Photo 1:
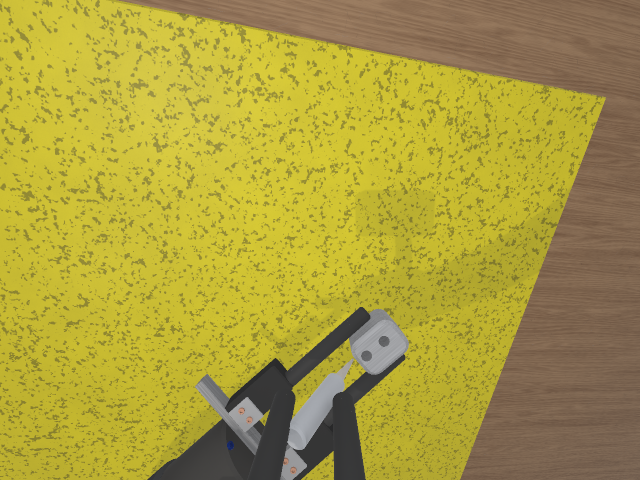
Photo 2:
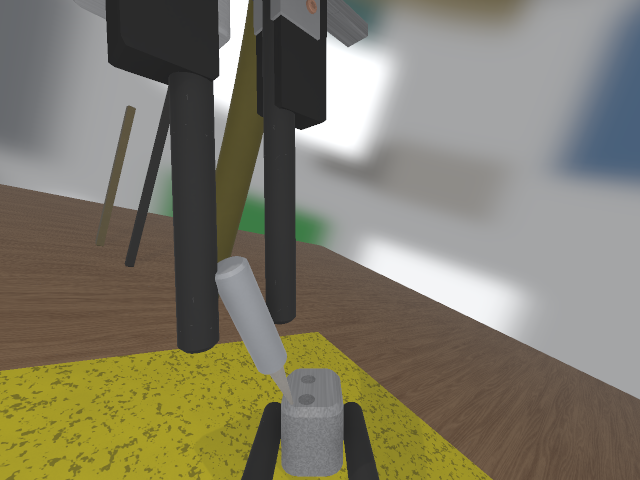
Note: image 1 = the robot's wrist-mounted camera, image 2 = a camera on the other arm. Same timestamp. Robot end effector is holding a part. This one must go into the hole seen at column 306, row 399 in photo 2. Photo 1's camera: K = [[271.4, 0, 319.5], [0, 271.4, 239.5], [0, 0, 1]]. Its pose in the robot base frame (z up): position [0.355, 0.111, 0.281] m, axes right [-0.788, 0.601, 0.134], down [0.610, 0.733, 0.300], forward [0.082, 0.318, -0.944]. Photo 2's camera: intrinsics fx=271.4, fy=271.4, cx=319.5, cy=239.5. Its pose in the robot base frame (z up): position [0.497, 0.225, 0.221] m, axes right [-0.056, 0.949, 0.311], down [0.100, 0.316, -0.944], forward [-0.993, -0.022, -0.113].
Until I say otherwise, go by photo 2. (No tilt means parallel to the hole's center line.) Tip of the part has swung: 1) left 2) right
2
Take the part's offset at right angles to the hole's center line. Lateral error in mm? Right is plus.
-5.9 mm
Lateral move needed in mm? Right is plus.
5.9 mm
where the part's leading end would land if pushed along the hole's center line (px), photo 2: (291, 411)
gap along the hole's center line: 3.3 mm
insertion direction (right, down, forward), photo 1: [0.03, -0.03, 1.00]
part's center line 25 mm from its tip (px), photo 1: (335, 382)
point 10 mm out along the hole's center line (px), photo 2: (306, 376)
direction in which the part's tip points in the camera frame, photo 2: [0.23, 0.86, 0.45]
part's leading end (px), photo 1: (352, 359)
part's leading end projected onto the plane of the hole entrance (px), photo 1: (352, 357)
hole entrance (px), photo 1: (366, 356)
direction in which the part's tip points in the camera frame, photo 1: [0.48, -0.12, 0.87]
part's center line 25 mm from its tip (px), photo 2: (272, 361)
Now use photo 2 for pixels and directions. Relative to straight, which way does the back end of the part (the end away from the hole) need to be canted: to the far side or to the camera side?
Far side
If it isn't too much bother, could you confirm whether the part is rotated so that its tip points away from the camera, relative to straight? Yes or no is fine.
Yes
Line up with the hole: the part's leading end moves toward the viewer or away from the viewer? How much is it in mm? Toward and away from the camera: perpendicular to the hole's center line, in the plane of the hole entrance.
away, 6.9 mm
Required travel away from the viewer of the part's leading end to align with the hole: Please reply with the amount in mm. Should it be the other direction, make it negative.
6.9
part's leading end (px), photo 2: (291, 403)
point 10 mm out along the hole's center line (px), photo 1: (368, 363)
